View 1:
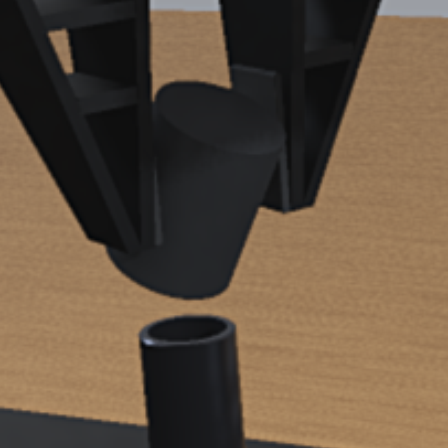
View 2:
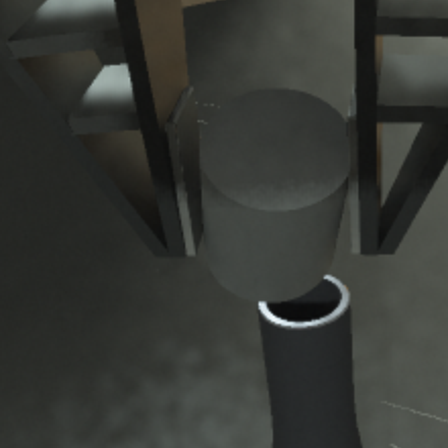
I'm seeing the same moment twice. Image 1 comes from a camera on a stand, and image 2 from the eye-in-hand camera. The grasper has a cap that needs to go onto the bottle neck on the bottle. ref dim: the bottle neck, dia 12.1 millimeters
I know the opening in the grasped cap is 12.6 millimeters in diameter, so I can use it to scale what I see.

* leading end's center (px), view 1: [167, 262]
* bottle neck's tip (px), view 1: [187, 328]
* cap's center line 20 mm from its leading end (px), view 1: [219, 121]
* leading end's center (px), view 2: [269, 246]
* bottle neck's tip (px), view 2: [303, 298]
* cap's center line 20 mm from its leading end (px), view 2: [277, 150]
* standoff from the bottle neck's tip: 10 mm
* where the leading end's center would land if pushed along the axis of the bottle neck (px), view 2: [276, 308]
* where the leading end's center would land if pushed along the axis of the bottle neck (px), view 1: [174, 339]
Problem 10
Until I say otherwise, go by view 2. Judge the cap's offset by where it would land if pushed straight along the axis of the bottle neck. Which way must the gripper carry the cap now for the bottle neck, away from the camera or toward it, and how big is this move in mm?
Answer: Away from the camera, 1 mm.
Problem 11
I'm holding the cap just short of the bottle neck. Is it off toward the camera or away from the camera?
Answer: It's off toward the camera.
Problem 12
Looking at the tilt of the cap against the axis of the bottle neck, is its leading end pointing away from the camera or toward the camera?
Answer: away
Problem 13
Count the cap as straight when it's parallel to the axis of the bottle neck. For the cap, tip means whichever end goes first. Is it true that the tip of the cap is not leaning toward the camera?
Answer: Yes
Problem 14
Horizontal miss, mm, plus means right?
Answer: -4 mm
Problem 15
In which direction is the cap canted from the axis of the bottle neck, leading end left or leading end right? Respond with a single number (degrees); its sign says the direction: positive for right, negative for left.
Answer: -5
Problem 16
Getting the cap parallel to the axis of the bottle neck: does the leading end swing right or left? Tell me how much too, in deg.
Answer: right, 5°
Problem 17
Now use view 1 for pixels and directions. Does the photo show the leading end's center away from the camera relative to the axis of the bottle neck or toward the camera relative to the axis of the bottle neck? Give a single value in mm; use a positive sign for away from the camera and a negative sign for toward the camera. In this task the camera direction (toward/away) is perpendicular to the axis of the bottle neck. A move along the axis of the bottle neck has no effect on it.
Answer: -4
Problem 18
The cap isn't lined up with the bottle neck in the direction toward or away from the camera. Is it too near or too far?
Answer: Too near
